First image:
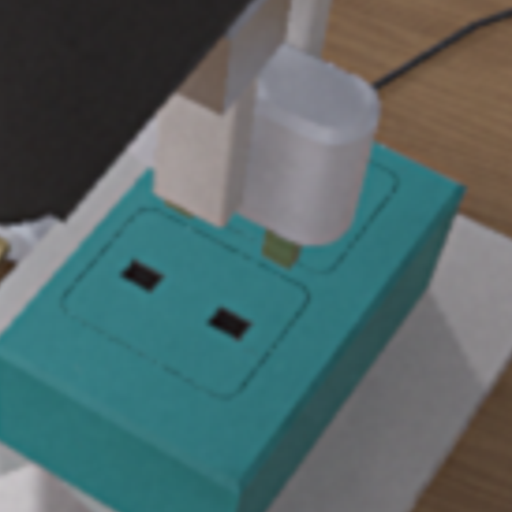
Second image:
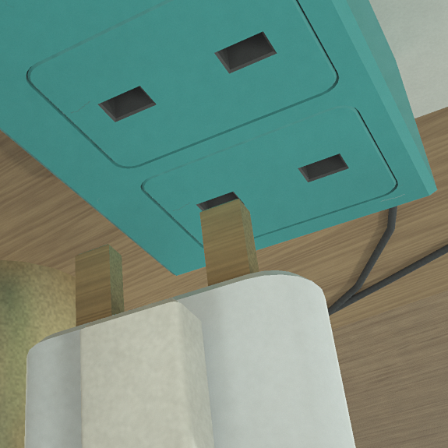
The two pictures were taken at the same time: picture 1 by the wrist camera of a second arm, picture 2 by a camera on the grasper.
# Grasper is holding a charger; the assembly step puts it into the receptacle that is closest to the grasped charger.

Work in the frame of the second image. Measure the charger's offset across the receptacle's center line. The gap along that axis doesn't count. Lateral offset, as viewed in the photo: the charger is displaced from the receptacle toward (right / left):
Left
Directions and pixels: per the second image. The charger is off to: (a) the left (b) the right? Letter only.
a
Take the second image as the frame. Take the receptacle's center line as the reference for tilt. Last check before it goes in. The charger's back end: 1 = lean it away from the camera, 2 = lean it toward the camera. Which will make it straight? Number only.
1
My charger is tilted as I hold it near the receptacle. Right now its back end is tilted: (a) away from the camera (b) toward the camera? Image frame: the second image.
b
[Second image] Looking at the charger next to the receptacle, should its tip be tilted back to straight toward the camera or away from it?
Its tip should be tilted back toward the camera.
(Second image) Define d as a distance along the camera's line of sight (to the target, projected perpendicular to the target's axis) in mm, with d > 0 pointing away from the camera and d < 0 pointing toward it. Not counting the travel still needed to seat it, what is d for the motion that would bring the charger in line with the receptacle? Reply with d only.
-3
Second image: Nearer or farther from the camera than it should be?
farther
